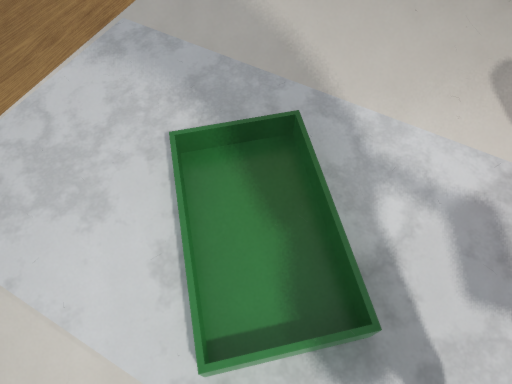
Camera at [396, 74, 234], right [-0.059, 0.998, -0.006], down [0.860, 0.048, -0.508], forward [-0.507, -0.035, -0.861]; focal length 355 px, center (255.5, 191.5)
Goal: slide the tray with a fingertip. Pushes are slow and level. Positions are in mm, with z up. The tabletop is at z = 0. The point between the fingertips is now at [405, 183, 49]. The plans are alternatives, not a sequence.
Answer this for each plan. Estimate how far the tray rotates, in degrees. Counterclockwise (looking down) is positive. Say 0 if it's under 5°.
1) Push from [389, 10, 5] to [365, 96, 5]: 31
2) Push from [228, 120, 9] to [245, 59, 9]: 27
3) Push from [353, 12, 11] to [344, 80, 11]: 29
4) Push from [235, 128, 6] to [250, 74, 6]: 19
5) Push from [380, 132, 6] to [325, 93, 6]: 0
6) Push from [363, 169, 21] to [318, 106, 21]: -16
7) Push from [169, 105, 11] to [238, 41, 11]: 21
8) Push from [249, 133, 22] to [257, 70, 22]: 22
